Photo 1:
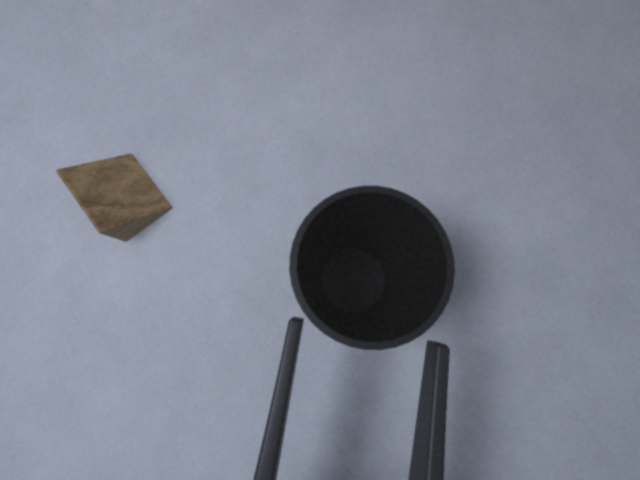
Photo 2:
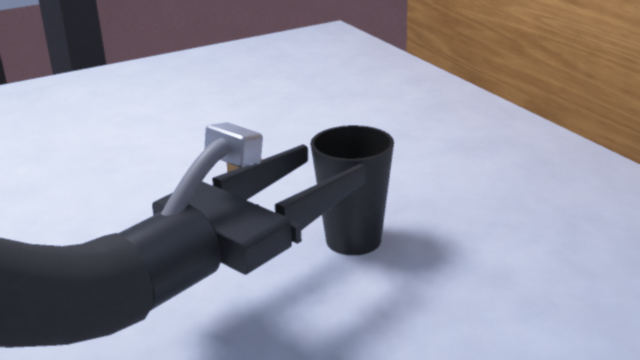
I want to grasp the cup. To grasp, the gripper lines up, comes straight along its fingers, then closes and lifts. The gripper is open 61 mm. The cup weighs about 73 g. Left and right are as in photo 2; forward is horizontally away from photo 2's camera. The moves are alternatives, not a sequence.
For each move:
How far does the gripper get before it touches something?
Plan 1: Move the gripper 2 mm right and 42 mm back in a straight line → All the way
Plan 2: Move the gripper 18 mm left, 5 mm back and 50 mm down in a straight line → All the way
